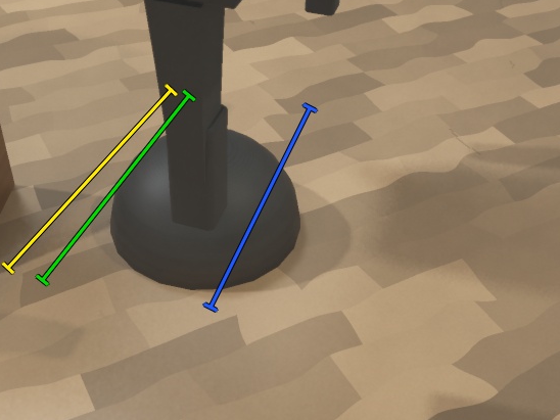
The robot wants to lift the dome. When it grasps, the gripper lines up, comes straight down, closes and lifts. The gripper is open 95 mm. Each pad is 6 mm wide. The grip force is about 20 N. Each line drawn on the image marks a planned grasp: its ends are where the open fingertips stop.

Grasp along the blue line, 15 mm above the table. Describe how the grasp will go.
It slips out as the fingers close.
